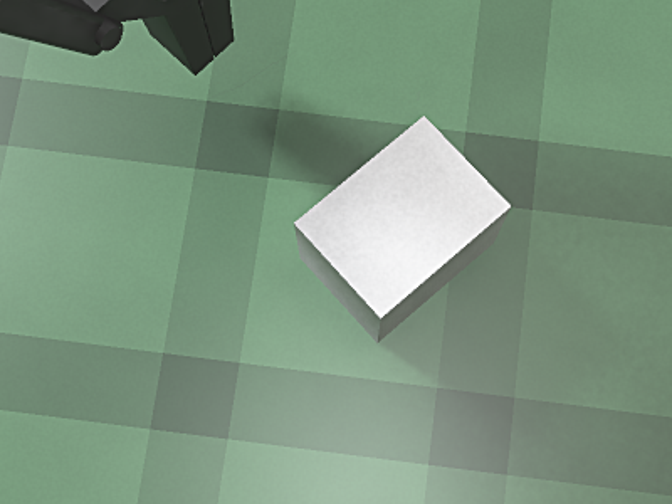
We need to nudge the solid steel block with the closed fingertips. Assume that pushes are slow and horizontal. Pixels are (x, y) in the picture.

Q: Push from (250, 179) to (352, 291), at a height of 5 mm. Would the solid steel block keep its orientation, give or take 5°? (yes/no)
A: no
